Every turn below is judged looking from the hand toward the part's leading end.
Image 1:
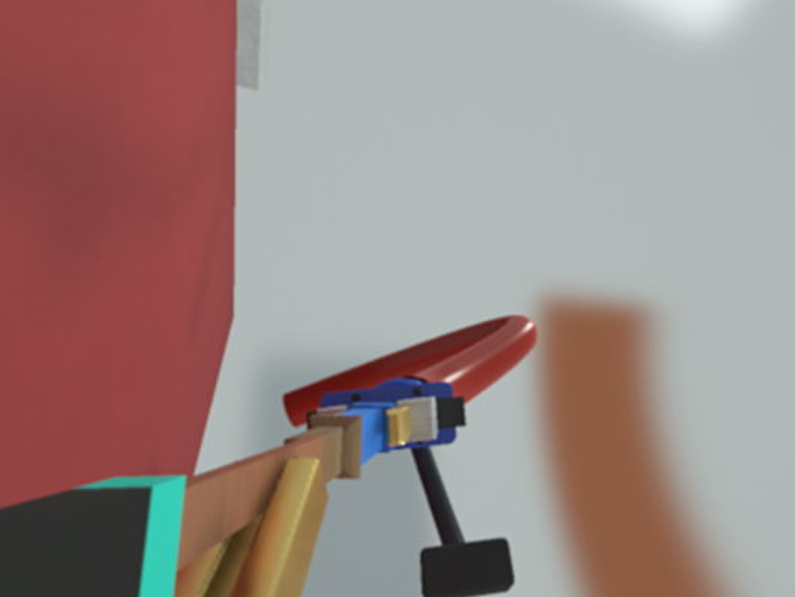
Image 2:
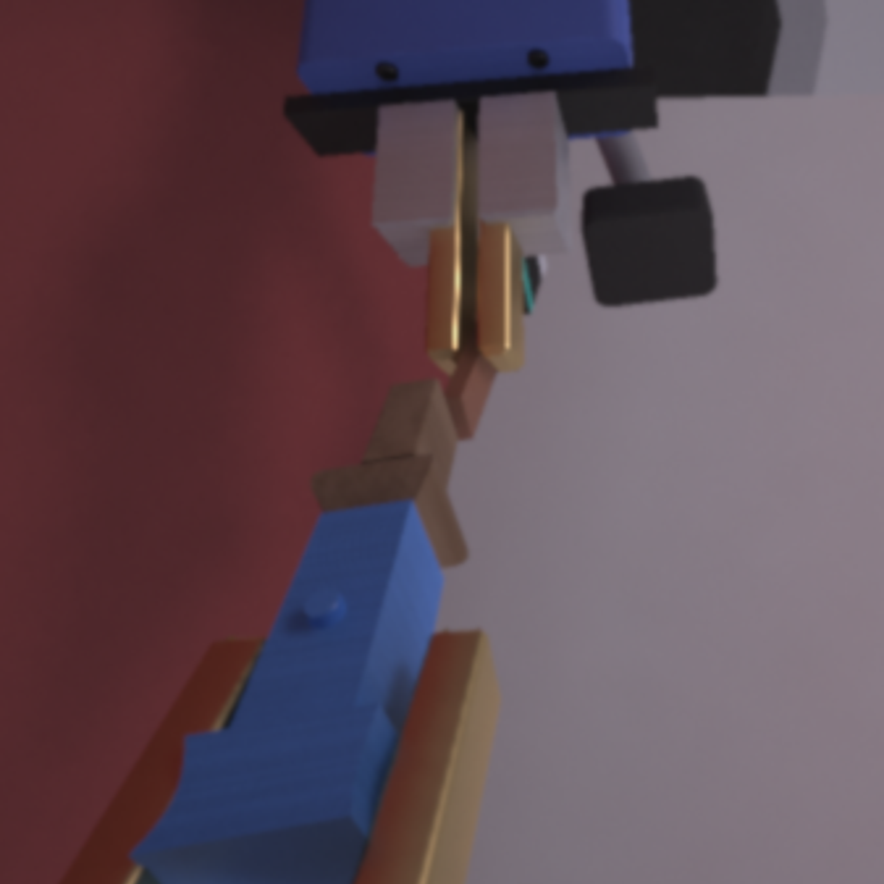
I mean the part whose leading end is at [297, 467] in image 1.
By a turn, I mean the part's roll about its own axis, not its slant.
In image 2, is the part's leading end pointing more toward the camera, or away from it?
Away
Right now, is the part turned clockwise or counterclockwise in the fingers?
Counterclockwise
